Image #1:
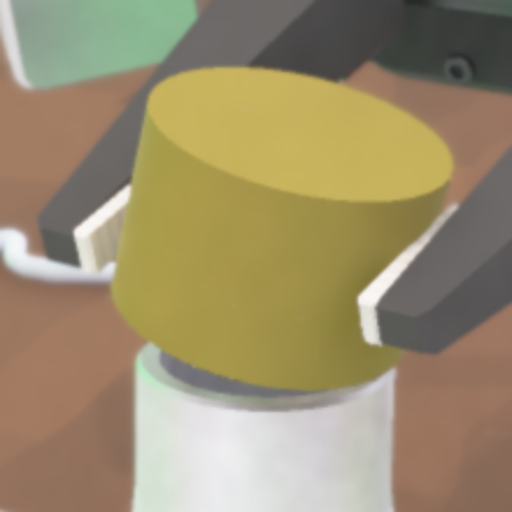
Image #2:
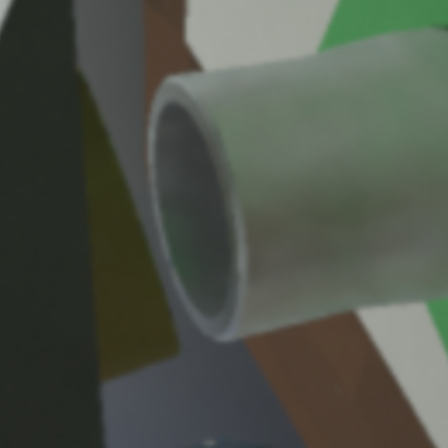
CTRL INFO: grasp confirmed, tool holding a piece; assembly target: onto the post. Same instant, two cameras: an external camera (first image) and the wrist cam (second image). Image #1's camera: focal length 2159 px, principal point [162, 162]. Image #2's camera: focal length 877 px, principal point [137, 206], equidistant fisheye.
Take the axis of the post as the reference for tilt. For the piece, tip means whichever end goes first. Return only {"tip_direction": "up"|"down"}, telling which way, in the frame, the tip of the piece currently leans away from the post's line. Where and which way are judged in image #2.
{"tip_direction": "up"}

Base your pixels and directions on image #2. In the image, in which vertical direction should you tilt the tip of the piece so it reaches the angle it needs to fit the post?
Down

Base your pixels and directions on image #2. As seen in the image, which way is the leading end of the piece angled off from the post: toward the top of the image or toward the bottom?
top

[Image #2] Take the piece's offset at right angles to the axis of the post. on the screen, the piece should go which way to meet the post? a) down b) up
a

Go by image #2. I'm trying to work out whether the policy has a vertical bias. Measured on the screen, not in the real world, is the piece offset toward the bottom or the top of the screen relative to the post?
Top

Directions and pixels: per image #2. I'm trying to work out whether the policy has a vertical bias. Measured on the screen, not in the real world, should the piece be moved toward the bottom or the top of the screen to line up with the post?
Bottom

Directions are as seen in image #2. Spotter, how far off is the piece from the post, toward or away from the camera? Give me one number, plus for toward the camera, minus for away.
-2.0 mm

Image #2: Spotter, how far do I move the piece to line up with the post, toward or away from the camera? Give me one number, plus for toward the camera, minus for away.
+2.0 mm

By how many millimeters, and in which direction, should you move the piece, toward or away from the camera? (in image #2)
2.0 mm toward the camera

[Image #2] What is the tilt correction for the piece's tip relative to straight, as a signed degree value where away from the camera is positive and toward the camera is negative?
+10°
